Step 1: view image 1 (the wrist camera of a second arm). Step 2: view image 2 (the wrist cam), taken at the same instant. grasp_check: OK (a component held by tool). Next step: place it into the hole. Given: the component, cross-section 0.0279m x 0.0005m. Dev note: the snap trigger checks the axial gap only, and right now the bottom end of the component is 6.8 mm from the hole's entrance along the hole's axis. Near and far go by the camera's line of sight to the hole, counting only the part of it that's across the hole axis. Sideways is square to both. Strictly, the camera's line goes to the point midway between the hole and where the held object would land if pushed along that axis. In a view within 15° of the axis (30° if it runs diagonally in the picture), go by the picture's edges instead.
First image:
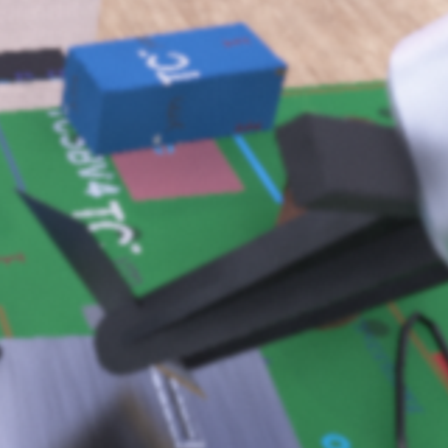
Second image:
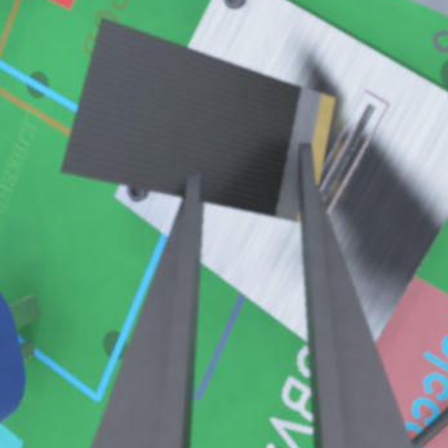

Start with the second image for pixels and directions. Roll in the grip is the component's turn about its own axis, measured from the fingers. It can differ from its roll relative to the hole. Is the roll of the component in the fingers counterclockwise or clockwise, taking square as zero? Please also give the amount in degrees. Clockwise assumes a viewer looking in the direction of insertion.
Clockwise, 19.4°
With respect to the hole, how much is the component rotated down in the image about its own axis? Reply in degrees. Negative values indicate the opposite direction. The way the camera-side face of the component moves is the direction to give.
-26.6
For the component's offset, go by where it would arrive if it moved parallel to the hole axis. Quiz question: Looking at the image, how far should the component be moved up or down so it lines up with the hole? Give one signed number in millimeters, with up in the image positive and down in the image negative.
-2.0 mm
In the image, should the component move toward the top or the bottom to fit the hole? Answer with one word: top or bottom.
bottom
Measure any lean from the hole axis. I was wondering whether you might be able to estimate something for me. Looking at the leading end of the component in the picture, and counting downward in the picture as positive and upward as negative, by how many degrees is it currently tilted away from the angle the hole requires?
+28.9°
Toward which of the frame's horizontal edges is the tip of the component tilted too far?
Toward the bottom edge
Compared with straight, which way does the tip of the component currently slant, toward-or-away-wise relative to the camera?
Toward the camera
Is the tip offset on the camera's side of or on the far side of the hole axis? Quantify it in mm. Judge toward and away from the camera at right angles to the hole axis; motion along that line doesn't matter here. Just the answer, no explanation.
Far side, 1.5 mm
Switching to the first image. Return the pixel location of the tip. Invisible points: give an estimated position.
(169, 375)
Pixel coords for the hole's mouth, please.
(174, 396)
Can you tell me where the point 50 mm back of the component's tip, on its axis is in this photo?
(67, 232)
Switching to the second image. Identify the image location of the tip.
(322, 160)
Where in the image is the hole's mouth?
(341, 161)
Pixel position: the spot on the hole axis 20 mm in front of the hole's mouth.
(313, 175)
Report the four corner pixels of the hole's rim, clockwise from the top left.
(368, 104), (374, 107), (314, 217), (308, 213)
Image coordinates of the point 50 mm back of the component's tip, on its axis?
(124, 104)
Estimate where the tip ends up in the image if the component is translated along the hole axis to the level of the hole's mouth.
(331, 156)
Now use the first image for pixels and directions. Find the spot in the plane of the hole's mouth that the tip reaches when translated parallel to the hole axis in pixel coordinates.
(164, 396)
